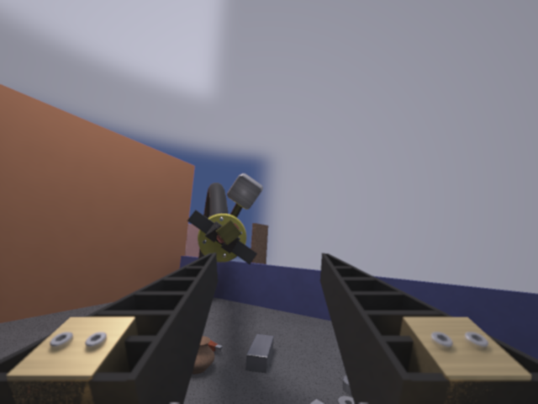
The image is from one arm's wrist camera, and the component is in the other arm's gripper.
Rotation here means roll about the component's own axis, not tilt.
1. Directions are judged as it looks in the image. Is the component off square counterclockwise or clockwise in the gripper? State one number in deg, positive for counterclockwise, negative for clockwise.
-16.3
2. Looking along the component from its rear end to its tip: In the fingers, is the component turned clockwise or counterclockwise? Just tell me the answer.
counterclockwise
